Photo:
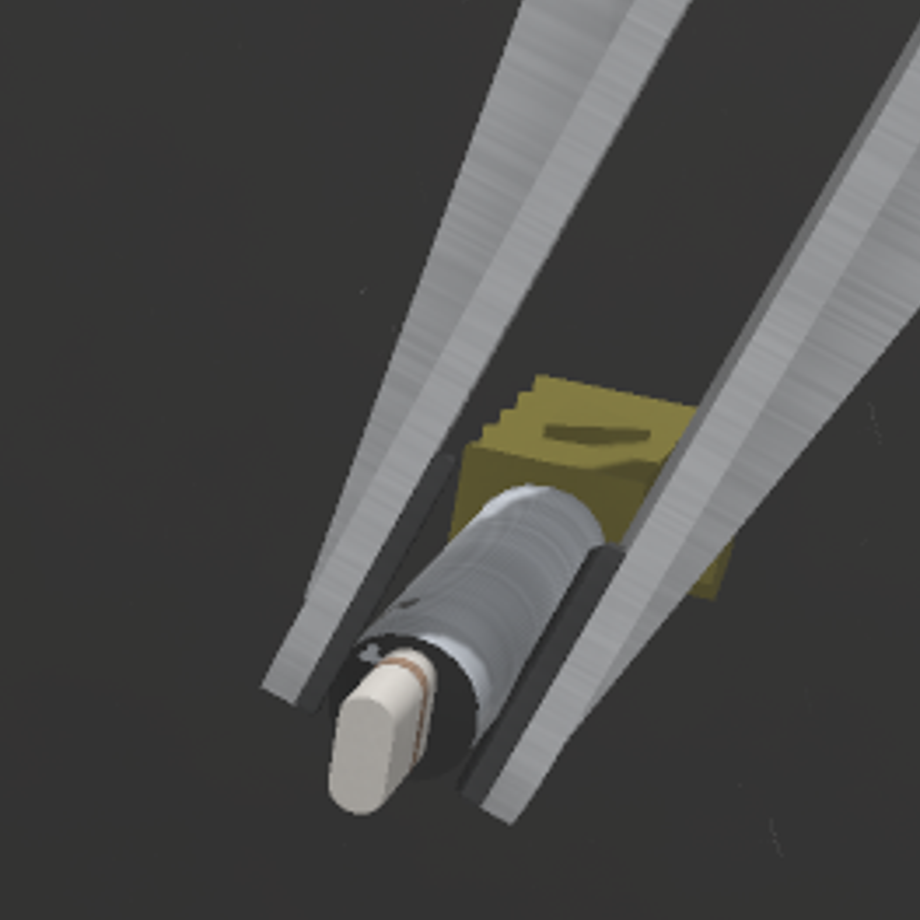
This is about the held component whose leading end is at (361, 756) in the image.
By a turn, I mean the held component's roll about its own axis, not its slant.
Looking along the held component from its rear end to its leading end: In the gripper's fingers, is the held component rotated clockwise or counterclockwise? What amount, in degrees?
Clockwise, 19°
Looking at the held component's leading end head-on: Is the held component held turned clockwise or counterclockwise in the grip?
Counterclockwise
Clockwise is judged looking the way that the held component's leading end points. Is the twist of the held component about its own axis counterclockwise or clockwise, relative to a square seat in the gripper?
Clockwise
